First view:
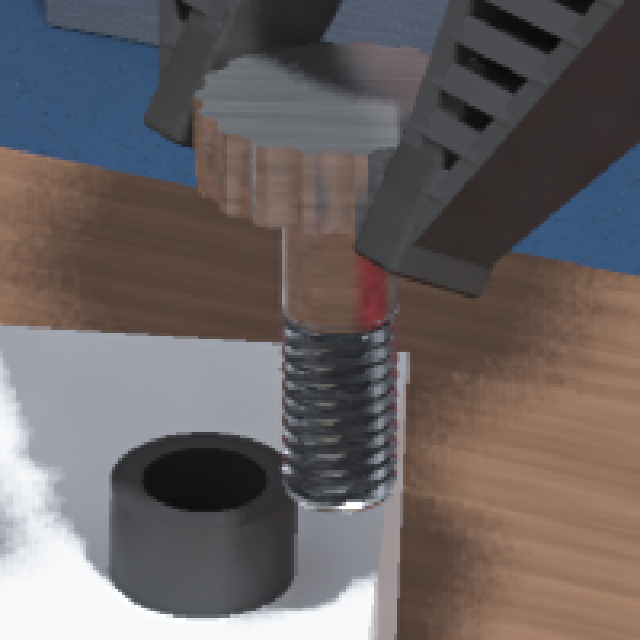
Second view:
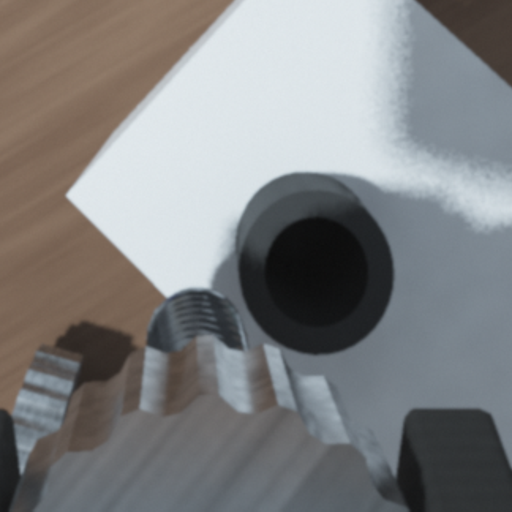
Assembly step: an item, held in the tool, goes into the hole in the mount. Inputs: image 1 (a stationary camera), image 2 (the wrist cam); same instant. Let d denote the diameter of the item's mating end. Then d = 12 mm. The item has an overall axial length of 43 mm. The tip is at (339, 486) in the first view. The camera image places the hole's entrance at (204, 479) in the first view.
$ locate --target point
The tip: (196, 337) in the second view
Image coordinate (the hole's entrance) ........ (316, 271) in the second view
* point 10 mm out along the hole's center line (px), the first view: (206, 394)
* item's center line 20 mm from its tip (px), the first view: (339, 308)
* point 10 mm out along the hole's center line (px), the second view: (329, 304)
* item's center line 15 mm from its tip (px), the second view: (199, 404)
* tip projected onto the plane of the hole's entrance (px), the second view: (196, 321)
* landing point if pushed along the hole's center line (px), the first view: (337, 524)
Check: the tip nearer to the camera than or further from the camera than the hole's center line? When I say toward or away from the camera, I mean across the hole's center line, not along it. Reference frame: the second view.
further
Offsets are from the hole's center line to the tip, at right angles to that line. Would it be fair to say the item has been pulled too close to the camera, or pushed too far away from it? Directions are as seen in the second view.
pushed
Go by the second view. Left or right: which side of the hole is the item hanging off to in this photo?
left
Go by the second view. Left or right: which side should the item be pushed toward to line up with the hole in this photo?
right
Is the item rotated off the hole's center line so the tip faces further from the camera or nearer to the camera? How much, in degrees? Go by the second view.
0.4° further
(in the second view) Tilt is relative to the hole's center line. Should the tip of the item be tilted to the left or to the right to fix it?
The tip should be tilted to the right.
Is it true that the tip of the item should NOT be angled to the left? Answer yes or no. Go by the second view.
yes
